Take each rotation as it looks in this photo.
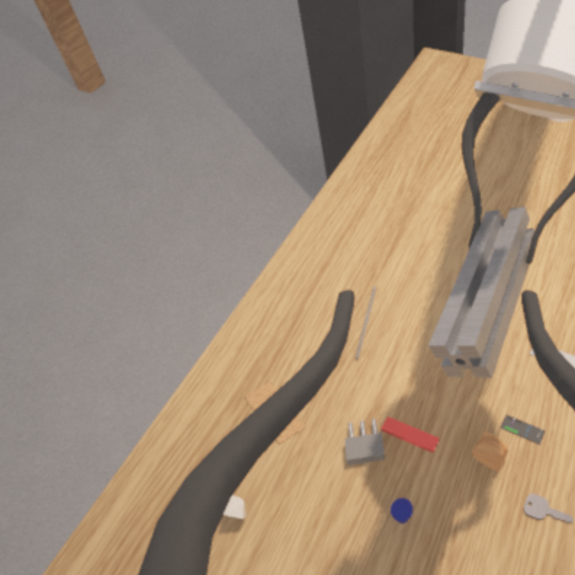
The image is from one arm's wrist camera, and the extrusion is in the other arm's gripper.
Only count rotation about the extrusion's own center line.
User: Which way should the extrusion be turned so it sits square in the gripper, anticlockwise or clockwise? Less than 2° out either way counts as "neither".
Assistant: clockwise
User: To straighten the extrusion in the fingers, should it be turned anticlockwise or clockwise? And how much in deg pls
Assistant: 25° clockwise
